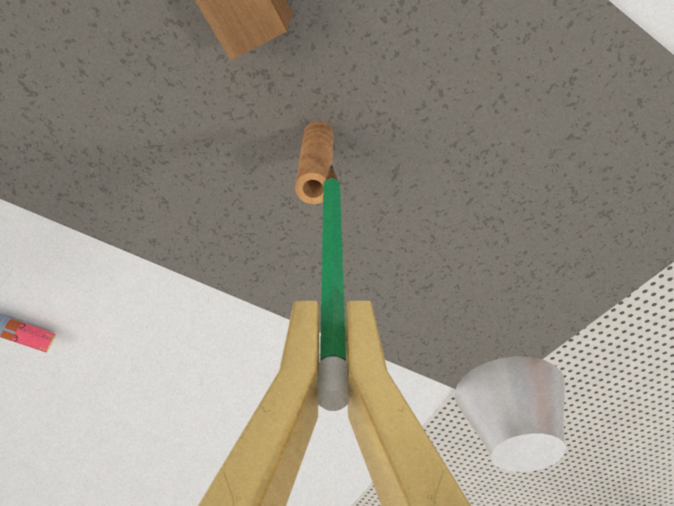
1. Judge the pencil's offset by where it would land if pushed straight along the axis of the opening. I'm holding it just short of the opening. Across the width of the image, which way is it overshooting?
To the right.
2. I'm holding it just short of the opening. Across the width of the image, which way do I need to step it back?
To the left.
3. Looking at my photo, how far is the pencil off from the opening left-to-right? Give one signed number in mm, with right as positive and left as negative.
+7 mm
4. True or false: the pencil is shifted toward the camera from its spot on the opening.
True
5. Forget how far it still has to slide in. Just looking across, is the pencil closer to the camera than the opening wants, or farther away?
closer
